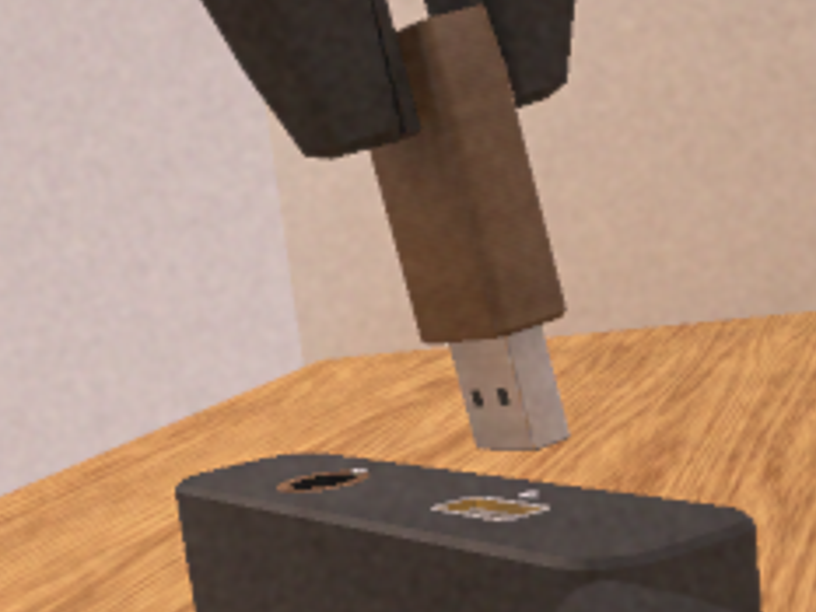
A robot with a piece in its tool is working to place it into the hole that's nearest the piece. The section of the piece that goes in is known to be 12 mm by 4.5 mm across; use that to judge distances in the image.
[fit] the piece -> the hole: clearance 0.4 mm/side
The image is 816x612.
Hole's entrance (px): (489, 508)
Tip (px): (522, 444)
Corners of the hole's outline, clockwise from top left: (435, 508), (474, 497), (545, 508), (505, 519)
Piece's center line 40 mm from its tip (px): (419, 51)
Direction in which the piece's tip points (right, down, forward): [0.27, 0.94, 0.22]
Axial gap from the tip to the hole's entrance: 7.5 mm
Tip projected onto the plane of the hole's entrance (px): (530, 515)

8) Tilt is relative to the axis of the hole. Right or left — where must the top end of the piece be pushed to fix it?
It must be pushed to the right.

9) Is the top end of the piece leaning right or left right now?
Left

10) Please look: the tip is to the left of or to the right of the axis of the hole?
Right

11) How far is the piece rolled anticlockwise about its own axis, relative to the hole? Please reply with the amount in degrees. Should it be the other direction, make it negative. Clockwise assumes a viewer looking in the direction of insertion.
-6

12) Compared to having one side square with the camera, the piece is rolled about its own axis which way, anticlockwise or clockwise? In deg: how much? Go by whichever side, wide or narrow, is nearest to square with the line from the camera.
Anticlockwise, 29°

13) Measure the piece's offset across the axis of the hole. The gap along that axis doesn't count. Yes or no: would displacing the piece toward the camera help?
No
